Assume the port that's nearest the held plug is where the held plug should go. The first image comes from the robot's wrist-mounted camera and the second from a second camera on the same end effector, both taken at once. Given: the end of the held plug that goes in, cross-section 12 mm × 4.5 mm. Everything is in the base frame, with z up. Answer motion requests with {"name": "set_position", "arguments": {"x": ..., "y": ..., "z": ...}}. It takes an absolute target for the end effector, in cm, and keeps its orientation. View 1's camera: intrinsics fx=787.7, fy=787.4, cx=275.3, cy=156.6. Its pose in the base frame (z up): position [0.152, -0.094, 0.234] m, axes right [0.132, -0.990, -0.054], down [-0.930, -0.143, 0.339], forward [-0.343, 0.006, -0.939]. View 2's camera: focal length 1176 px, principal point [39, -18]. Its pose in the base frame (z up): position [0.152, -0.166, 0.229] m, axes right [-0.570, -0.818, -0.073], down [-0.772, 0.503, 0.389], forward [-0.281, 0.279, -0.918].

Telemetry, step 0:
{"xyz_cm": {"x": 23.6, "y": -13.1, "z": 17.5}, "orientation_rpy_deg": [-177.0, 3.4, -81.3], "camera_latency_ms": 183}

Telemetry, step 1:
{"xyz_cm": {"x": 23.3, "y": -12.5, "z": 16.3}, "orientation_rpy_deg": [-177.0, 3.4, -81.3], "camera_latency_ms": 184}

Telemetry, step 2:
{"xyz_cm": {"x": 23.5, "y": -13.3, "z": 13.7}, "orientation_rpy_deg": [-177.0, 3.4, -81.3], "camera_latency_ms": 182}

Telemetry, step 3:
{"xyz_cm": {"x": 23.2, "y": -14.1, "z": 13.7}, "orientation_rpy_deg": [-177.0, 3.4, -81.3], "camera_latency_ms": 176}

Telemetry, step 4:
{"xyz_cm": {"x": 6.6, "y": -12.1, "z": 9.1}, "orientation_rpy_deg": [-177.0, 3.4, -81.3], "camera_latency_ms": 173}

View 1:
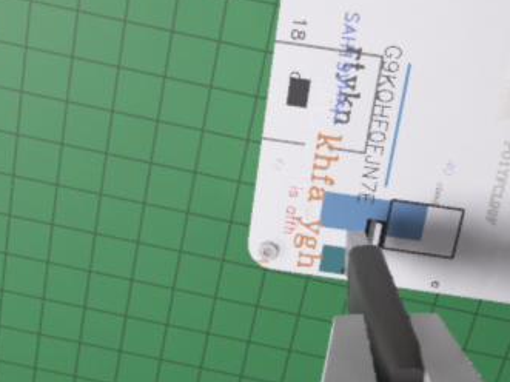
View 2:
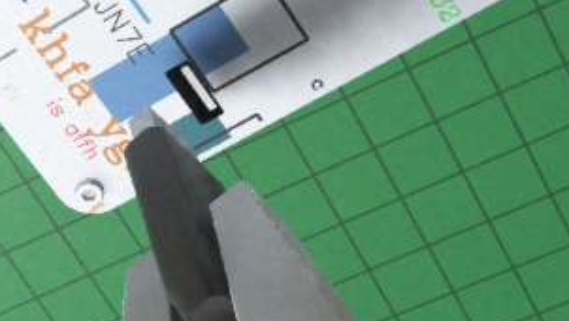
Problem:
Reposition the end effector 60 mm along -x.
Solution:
{"name": "set_position", "arguments": {"x": 0.6, "y": -12.1, "z": 9.1}}
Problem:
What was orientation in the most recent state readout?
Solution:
[-177.0, 3.4, -81.3]
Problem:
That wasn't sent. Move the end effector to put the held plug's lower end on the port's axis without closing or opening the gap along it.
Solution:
{"name": "set_position", "arguments": {"x": 6.4, "y": -12.7, "z": 9.1}}
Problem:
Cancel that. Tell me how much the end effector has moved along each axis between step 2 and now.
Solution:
{"x": -16.9, "y": 1.2, "z": -4.6}
